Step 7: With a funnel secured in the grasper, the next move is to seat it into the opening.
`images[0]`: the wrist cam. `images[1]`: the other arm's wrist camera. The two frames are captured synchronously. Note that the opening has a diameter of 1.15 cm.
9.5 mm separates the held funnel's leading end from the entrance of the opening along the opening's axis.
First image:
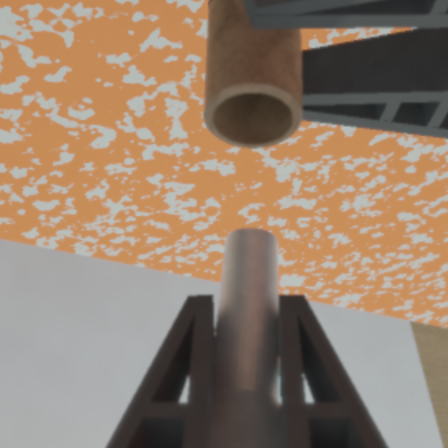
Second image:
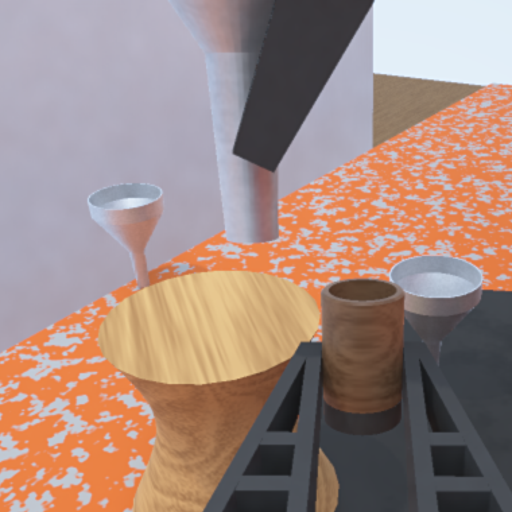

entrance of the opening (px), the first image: (252, 119)
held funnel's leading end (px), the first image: (251, 241)
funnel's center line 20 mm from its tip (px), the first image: (245, 359)
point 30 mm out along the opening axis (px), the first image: (250, 310)
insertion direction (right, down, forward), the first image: [0.03, -0.91, 0.41]
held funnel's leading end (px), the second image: (252, 237)
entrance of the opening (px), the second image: (362, 289)
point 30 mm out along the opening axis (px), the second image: (362, 98)
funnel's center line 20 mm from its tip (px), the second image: (244, 103)
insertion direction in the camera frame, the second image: [0.01, 0.91, 0.41]
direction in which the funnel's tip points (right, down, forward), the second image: [0.01, 0.93, 0.37]
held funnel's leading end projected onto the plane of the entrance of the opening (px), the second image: (256, 295)
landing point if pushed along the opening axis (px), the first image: (252, 190)
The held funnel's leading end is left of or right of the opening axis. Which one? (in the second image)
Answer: left
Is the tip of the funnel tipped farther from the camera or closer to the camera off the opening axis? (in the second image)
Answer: closer
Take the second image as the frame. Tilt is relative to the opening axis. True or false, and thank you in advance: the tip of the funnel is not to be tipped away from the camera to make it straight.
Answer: False
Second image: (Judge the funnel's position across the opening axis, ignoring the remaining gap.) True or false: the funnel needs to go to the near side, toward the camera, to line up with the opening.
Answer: False
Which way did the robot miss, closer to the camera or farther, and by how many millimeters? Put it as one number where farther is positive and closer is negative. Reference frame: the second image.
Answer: -1 mm
